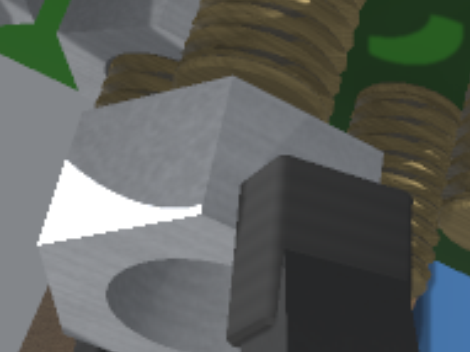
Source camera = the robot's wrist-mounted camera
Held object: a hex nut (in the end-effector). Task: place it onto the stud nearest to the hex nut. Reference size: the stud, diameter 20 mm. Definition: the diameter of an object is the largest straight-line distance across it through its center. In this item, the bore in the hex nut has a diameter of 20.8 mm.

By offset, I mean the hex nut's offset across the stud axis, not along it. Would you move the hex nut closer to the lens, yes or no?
No

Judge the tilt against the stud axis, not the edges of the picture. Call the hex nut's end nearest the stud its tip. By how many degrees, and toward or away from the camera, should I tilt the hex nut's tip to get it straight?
13 degrees, toward the camera.

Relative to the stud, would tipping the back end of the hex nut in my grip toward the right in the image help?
No

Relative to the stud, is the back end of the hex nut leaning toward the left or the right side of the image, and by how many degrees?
Toward the right side, 5 degrees

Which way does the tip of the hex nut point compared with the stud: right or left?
Left

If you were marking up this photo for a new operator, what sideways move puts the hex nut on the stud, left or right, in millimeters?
Left, 1 mm
